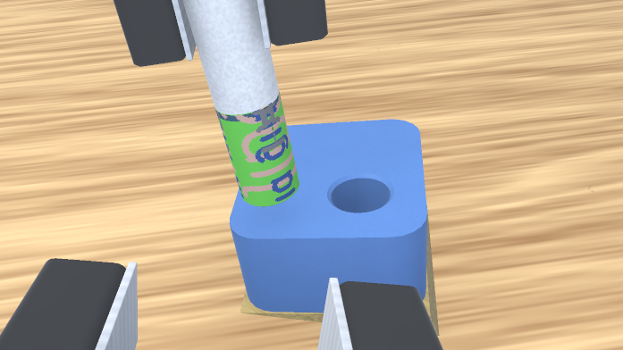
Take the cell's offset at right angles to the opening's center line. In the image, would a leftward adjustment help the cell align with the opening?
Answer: No
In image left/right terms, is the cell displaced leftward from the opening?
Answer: Yes
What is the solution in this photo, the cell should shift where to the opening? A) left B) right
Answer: B
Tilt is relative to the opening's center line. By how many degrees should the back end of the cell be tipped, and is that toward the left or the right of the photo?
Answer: 3°, toward the right.
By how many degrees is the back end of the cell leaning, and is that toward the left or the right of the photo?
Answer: 3°, toward the left.
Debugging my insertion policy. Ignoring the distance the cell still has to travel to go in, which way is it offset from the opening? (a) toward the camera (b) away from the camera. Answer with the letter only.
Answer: a
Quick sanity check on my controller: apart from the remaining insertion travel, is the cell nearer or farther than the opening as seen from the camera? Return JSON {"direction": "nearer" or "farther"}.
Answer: {"direction": "nearer"}
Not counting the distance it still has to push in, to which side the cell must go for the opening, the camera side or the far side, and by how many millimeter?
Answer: To the far side, 4.8 mm.
